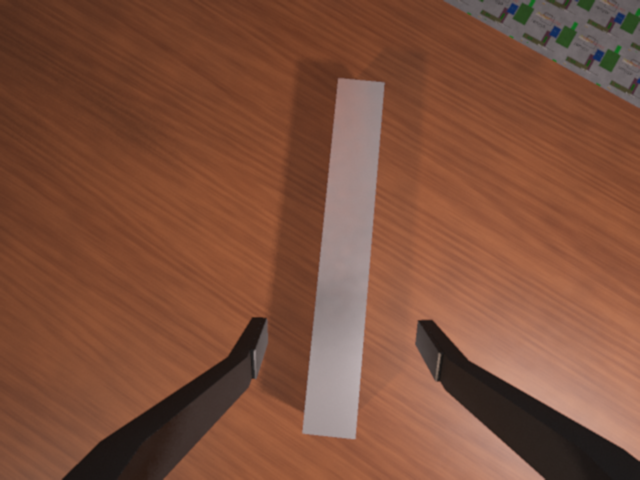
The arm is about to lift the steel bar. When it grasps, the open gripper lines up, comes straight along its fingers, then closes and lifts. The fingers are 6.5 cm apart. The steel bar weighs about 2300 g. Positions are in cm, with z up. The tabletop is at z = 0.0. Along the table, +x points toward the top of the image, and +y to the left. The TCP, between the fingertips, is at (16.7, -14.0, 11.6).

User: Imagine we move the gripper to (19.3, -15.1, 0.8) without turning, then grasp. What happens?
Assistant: It swings in the fingers, since they grip too far from its center of mass.

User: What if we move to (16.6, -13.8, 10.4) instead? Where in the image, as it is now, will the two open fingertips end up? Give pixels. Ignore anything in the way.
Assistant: (267, 324) and (401, 326)

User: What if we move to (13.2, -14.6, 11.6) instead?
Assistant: (279, 413) and (432, 415)

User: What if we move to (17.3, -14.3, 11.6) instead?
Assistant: (274, 313) and (421, 315)
